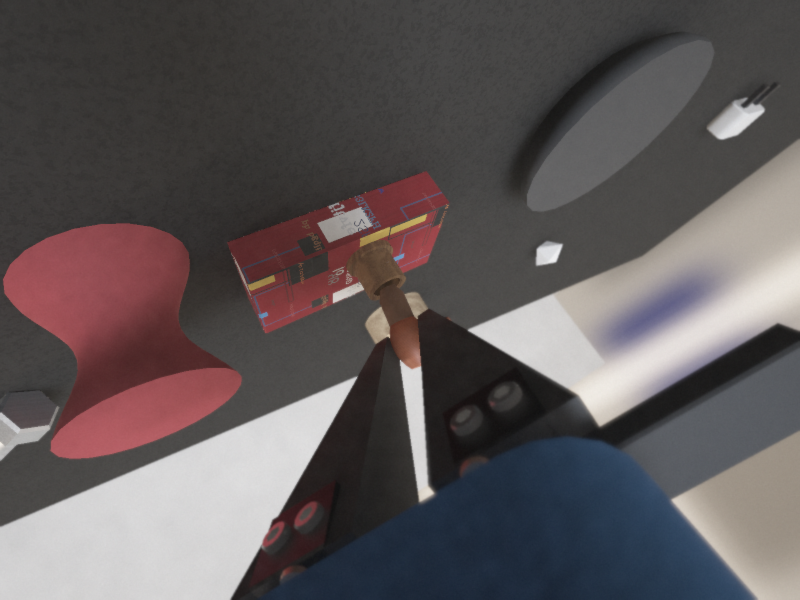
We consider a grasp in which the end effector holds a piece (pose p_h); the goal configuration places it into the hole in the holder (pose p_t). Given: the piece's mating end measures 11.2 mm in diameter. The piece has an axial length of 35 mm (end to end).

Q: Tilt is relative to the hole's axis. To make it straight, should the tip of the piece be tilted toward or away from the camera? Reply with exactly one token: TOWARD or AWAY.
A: AWAY

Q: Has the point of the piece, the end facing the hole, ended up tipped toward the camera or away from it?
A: Toward the camera

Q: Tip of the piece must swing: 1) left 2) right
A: 1
